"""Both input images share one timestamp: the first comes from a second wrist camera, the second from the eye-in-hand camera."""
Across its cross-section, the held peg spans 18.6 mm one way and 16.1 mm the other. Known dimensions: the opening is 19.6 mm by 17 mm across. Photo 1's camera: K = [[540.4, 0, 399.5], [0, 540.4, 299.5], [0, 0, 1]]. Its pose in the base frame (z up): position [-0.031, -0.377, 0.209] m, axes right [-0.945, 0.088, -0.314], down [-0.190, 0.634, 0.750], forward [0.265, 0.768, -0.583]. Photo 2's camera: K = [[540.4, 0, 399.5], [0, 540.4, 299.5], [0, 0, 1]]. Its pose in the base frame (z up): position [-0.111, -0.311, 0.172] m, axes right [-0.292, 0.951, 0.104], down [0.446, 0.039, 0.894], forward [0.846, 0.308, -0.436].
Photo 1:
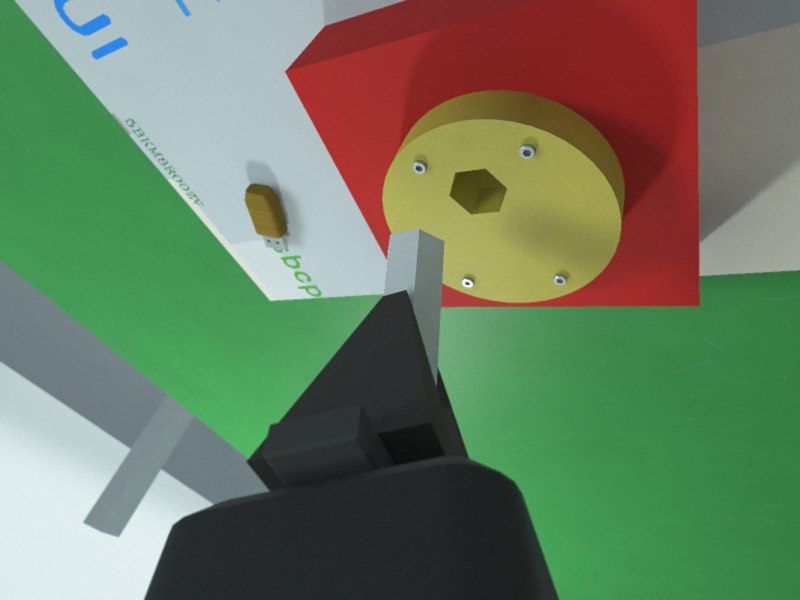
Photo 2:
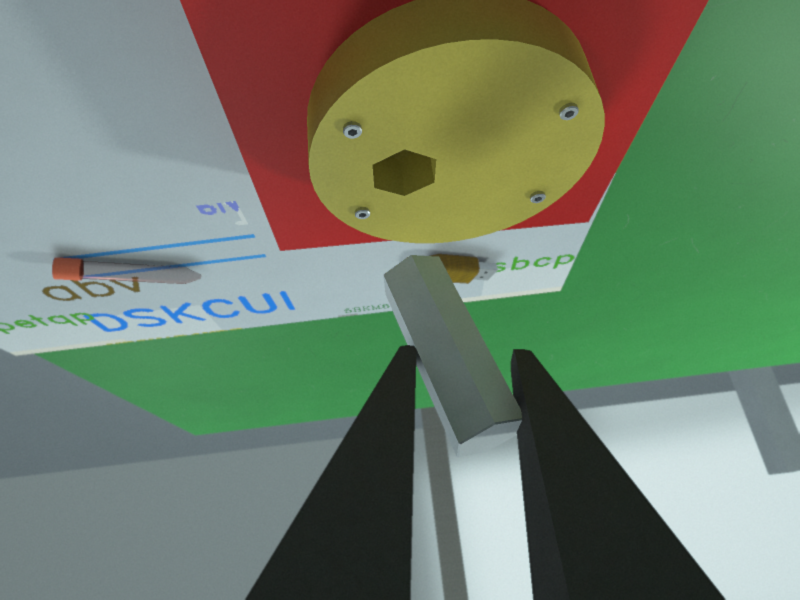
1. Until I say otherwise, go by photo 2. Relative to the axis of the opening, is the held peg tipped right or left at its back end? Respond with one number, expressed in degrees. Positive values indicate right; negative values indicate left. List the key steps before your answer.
Tip at (411, 274)
50 mm back along its center line: (490, 438)
If it were straight, that would be at (435, 460)
The difference has a component of 56.9 px right
At about 4.33 px/mm, that's 56.9 / 4.33 = 13.1 mm
Its back end leans asin(13.1 / 50) = 15° that way, so its tip points left
Answer: 15

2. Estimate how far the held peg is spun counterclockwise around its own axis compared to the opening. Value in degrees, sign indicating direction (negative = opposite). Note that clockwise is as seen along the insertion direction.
0

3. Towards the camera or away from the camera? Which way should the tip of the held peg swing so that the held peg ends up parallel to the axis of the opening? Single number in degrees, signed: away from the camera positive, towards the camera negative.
-7

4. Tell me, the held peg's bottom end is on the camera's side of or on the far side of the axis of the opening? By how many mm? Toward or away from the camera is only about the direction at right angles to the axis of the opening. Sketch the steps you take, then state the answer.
Photo 2: tip at (411, 274), opening at (404, 174)
Photo 1: tip at (415, 245), opening at (477, 192)
Let g be the gap along the axis, d the offset away from photo 2's camera, and s the offset to the right in photo 2
s ≈ -1.8 mm
In photo 2 it looks 27.2 mm out along the axis: 0.78 g + 0.63 d = 27.2
In photo 1 it looks -12.1 mm across the axis (right is positive): -0.81 d + 0.59 s = -12.1
Solving: g = 23.9 mm, d = 13.6 mm
Answer: 13.6 mm to the far side

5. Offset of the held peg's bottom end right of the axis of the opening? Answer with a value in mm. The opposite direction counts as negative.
-1.8

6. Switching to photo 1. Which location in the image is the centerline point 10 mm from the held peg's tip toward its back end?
(413, 274)

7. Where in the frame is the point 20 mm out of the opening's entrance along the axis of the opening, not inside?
(462, 235)

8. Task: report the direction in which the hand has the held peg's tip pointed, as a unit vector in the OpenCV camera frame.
[0.08, -0.88, 0.46]

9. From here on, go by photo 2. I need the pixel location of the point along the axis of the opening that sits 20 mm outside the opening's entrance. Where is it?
(412, 235)

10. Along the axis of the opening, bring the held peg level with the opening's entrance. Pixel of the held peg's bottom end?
(402, 204)

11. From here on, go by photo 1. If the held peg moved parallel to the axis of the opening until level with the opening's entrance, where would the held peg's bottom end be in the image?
(437, 195)
